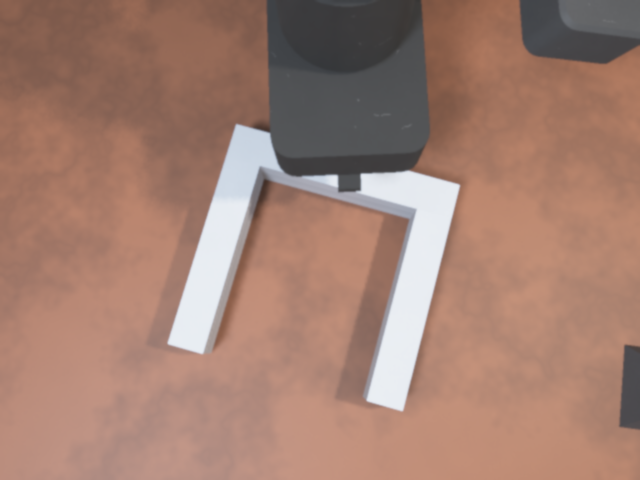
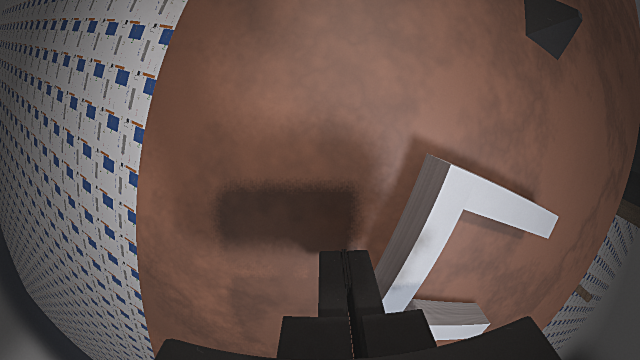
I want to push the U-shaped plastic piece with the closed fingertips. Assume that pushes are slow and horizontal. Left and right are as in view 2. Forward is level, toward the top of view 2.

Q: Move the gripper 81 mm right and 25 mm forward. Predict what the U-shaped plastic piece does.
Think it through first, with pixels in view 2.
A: The push goes from [343, 265] to [487, 214].
In view 2, it goes mostly right.
The center of mass is at [451, 267]. Projected to the push's height, it's at [454, 270].
The push's line passes above the center of mass.
Pushing right, above the center of mass, turns it clockwise.
Answer: It slides, and turns clockwise by about 30° (seen from above).

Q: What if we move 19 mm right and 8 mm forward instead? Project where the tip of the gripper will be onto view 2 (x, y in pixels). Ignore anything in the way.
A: [382, 250]

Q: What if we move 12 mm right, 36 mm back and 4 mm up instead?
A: [361, 315]
